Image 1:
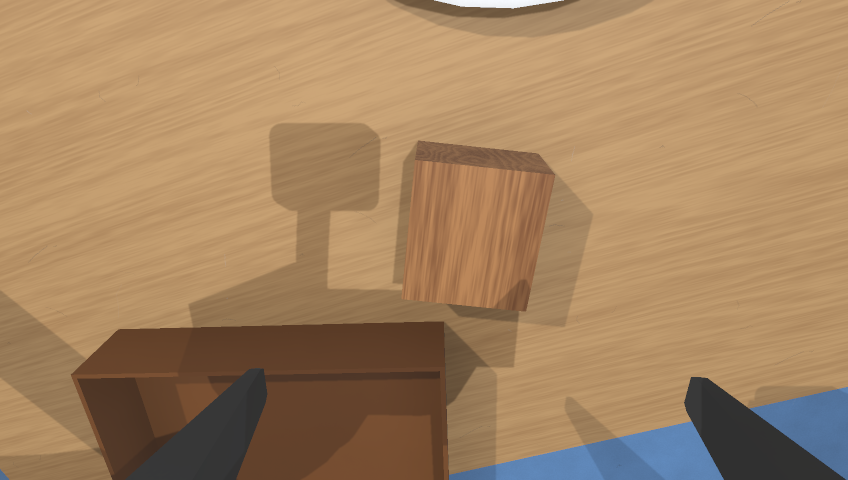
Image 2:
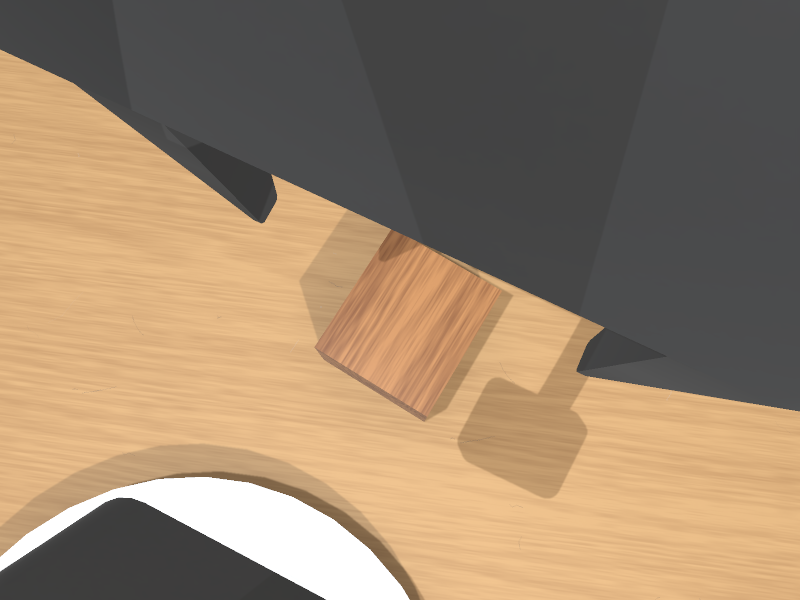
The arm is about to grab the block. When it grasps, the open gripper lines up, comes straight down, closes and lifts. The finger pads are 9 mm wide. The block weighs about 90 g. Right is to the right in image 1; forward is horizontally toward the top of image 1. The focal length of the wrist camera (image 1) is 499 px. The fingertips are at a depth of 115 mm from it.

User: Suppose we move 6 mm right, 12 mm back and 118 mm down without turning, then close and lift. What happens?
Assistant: It's held firmly, and lifts cleanly.
